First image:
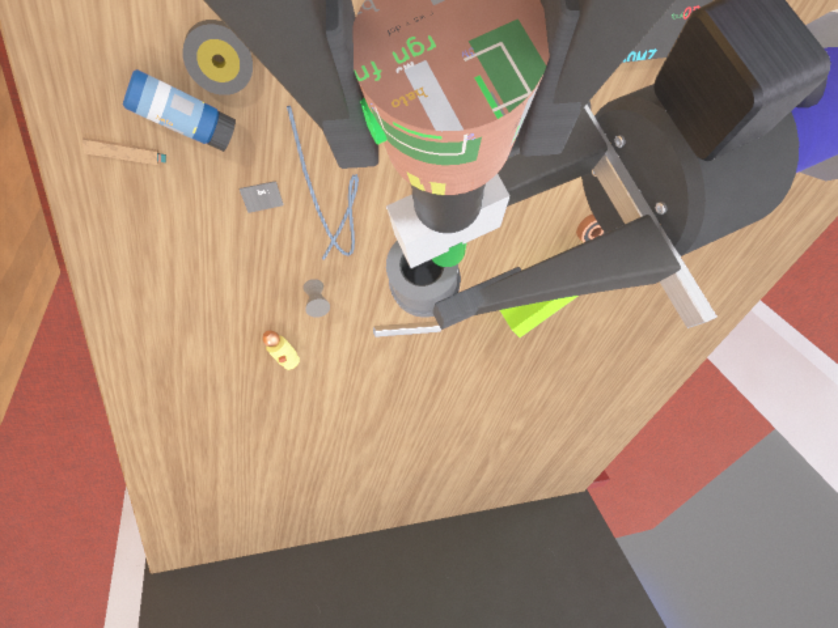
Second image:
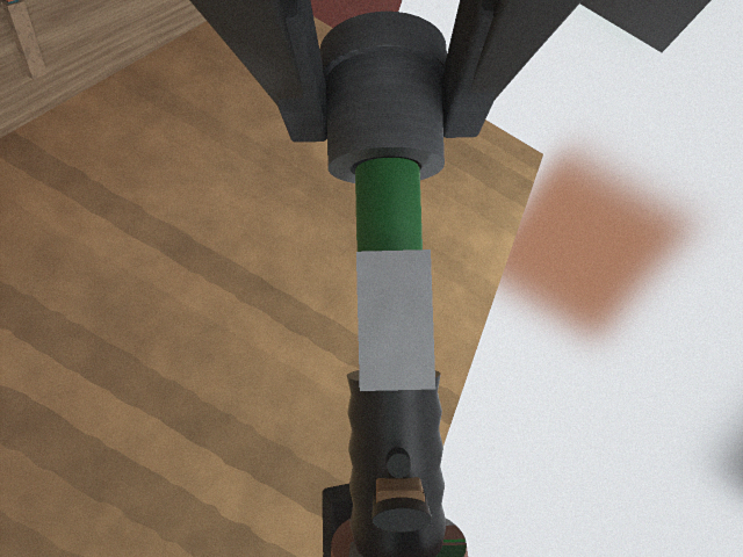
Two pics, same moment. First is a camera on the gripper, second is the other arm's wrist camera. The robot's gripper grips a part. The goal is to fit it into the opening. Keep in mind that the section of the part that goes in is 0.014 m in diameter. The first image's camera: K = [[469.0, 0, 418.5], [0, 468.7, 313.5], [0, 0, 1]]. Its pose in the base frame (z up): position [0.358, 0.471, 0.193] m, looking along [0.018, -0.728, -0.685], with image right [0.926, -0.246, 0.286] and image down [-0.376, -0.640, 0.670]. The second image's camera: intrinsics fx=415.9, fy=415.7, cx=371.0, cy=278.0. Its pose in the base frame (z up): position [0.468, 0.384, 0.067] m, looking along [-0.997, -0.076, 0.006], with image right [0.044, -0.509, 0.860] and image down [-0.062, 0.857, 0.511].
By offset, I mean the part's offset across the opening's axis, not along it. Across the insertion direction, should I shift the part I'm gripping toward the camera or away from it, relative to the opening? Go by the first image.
I should shift it toward the camera.
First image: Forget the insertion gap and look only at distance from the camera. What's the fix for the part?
Move it toward the camera.
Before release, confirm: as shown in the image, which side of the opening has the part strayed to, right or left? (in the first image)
Right
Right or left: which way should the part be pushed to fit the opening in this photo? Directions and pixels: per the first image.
It should be pushed to the left.
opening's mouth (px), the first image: [422, 264]
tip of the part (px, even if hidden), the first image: [447, 249]
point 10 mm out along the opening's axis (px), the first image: [420, 256]
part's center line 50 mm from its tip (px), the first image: [447, 191]
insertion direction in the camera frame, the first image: [0.06, 0.19, 0.98]
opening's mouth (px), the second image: [385, 168]
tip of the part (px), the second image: [387, 168]
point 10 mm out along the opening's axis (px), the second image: [387, 209]
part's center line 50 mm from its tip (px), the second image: [394, 403]
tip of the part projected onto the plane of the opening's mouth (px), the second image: [386, 152]
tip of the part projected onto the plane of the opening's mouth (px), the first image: [447, 252]
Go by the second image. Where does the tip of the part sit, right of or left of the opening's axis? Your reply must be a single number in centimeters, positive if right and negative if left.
0.03
